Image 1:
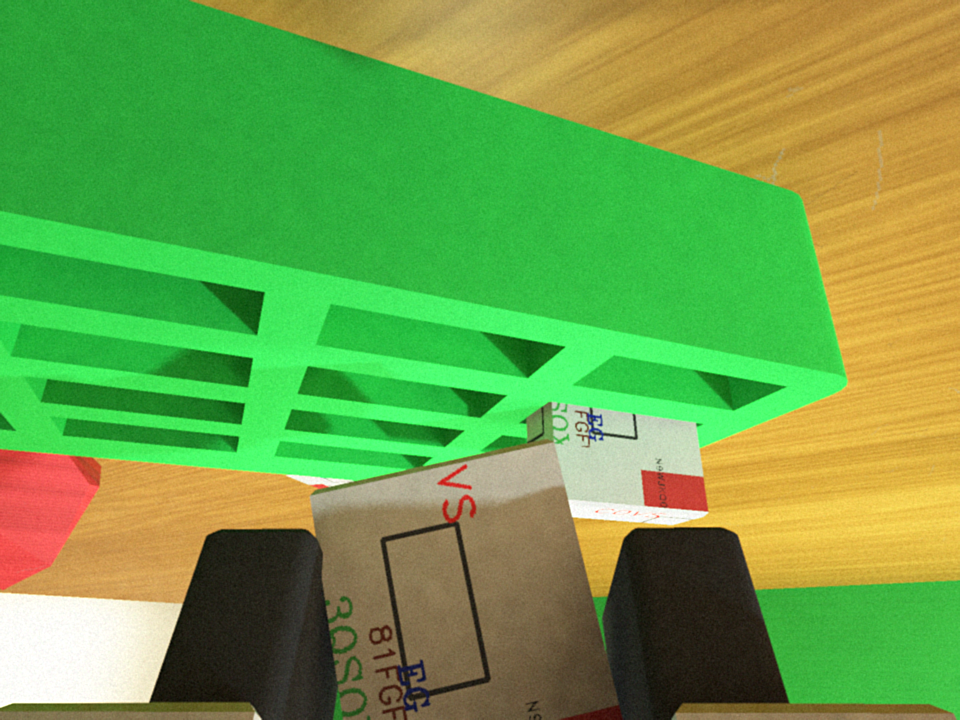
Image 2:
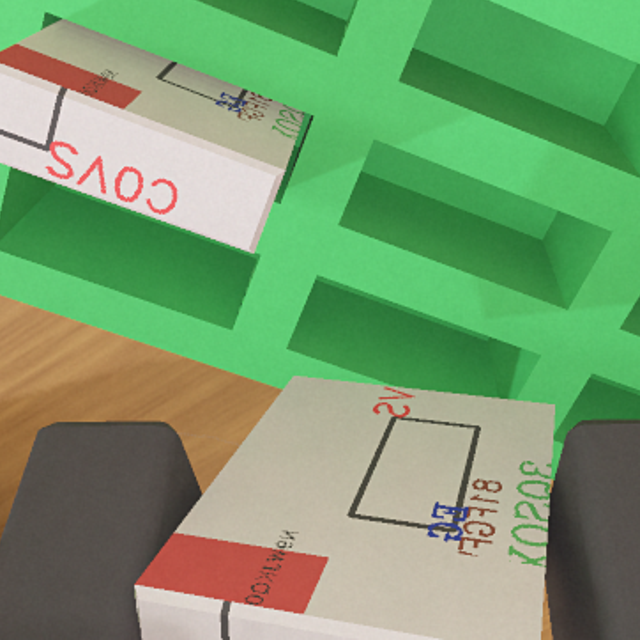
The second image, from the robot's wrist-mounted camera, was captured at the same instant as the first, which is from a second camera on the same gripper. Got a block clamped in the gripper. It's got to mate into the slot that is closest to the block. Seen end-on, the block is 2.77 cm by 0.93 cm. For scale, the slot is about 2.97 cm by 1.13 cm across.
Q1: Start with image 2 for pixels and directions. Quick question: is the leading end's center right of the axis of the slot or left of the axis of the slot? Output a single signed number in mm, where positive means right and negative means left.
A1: 0

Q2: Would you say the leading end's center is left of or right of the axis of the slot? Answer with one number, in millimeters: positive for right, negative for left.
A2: 0

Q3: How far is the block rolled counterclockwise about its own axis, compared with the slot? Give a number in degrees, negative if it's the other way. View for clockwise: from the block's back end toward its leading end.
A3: 23

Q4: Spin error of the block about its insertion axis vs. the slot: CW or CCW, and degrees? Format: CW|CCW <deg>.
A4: CCW 23

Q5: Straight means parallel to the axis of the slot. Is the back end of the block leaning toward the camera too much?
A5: Yes
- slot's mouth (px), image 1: [441, 345]
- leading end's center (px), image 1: [435, 467]
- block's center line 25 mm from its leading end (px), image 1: [480, 693]
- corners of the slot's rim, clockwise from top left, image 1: [330, 303], [566, 346], [527, 378], [315, 344]
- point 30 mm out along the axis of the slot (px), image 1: [434, 597]
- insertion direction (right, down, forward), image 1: [0.00, -0.91, 0.40]
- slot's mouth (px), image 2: [413, 352]
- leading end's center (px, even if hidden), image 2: [420, 427]
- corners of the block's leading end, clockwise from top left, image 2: [301, 378], [549, 406], [544, 477], [302, 445]
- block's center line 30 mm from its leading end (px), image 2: [342, 634]
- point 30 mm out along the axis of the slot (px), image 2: [419, 540]
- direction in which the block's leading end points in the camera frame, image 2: [0.23, -0.25, 0.94]
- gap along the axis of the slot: 15 mm
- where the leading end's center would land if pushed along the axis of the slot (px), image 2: [417, 345]
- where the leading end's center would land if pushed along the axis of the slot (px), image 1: [438, 349]
